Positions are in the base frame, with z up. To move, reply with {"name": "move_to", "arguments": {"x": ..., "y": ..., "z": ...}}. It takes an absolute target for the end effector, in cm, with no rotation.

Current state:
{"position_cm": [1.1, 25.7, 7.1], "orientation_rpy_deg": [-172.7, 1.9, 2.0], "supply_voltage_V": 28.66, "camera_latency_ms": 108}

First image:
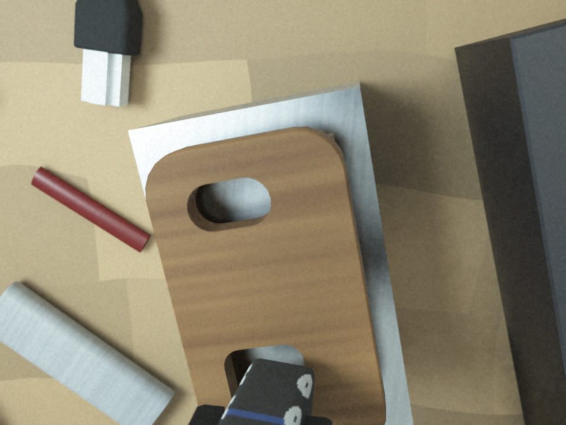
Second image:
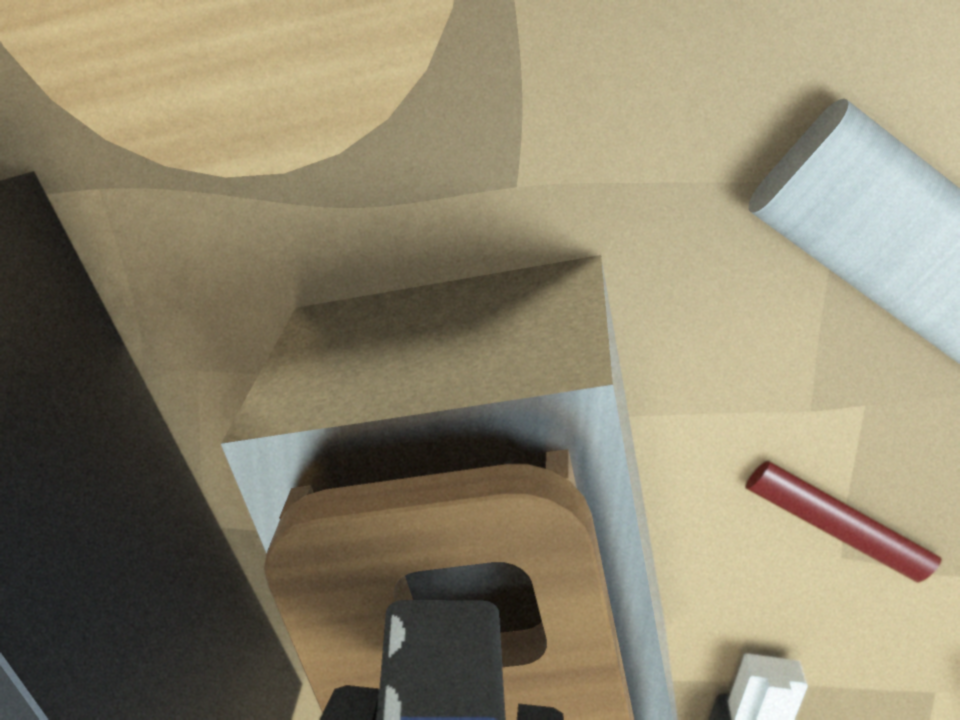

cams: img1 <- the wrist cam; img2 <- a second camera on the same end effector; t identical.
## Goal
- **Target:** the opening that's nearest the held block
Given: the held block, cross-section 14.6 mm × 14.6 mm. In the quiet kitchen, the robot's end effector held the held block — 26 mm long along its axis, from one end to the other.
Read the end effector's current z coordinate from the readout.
7.1 cm
